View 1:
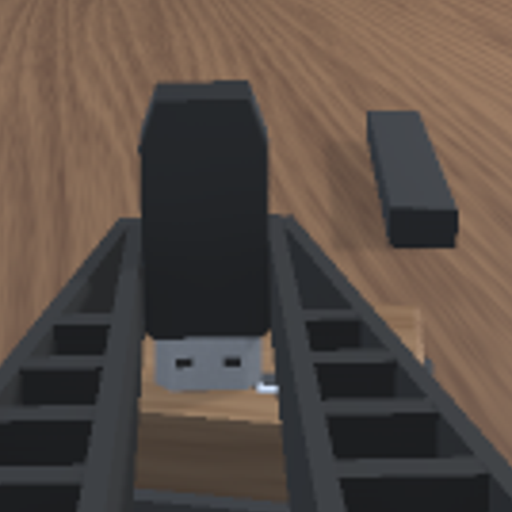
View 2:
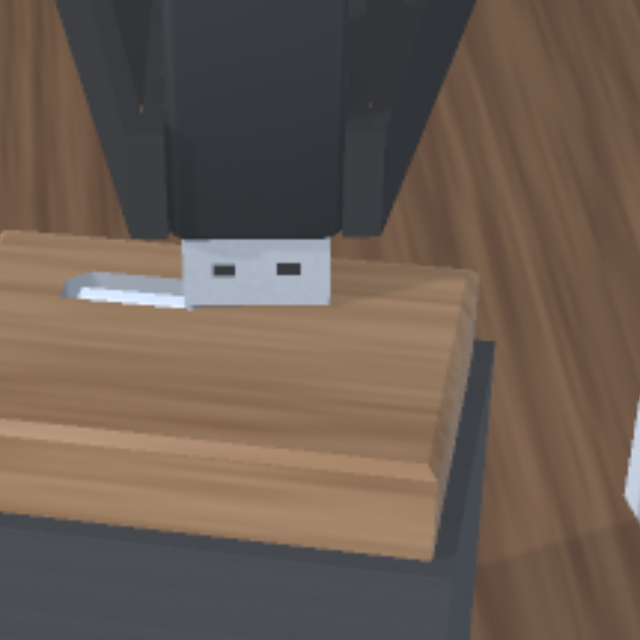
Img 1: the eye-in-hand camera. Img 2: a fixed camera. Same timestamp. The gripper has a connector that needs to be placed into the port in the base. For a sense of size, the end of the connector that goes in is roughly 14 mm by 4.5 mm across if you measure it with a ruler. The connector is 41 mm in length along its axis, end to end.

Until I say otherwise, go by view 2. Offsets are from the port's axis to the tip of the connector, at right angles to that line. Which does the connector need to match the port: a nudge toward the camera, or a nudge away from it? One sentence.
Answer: It needs a nudge away from the camera.
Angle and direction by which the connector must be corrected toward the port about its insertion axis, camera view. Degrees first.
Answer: 9.6° clockwise
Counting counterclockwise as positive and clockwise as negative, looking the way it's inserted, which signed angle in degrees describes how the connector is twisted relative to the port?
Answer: 9.6°
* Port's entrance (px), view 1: [300, 385]
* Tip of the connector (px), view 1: [208, 381]
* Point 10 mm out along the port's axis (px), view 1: [300, 316]
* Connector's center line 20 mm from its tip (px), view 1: [205, 242]
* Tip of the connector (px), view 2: [257, 293]
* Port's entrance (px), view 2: [135, 289]
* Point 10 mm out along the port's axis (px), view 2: [129, 200]
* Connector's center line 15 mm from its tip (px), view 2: [256, 157]
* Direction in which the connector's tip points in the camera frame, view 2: [0.06, 0.69, 0.72]
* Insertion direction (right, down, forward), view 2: [0.06, 0.69, 0.72]
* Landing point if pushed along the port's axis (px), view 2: [257, 294]
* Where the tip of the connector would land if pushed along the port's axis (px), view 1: [208, 382]
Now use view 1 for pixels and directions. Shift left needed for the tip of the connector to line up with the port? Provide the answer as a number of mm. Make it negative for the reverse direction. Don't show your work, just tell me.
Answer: -12
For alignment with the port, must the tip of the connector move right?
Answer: Yes
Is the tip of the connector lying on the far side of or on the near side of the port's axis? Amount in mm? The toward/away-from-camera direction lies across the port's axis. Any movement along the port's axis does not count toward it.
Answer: 0 mm
